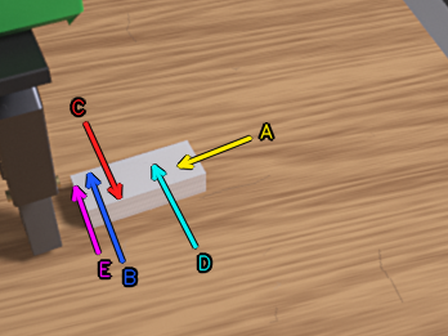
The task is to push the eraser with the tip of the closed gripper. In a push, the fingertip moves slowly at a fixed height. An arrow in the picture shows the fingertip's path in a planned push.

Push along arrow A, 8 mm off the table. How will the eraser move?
It slides along with almost no turn.
